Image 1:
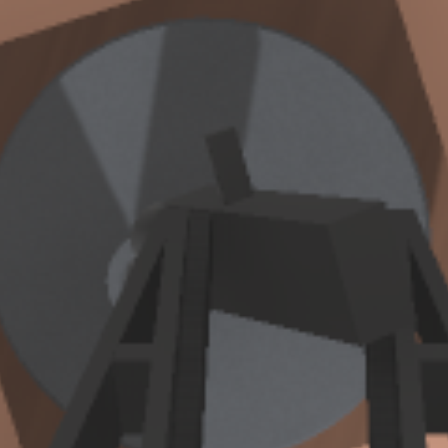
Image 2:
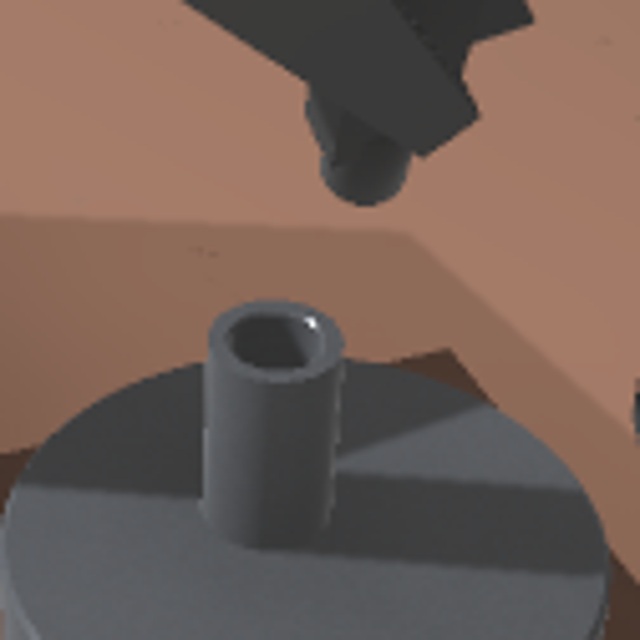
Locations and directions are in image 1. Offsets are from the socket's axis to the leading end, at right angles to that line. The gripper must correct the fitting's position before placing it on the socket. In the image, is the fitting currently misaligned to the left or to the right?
To the right
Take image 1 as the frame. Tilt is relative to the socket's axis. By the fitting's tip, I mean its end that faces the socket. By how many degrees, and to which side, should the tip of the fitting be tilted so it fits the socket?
29° to the right
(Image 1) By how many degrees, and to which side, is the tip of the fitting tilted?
29° to the left
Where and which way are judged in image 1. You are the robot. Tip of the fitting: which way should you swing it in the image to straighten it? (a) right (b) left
a
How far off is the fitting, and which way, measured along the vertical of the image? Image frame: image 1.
6.2 mm toward the top
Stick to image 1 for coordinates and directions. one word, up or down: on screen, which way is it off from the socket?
up
